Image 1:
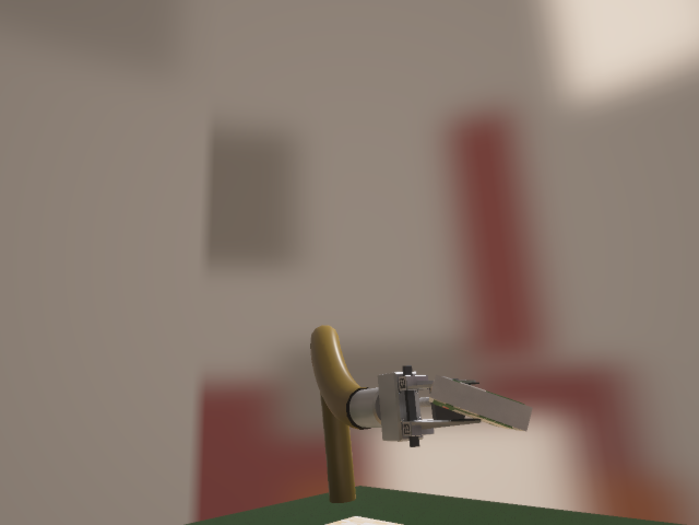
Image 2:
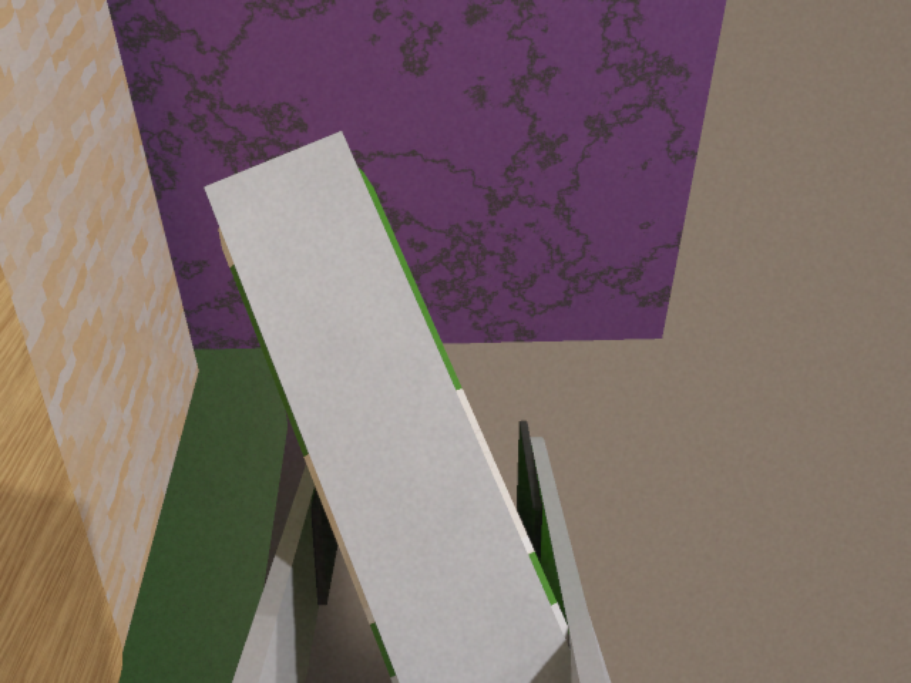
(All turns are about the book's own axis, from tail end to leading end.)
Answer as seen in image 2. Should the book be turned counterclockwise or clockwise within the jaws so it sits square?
Clockwise

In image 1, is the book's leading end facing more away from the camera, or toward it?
Toward

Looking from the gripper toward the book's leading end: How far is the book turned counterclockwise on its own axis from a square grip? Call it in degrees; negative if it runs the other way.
23

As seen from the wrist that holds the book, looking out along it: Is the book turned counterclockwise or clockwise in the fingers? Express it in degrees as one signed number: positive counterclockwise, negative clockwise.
23
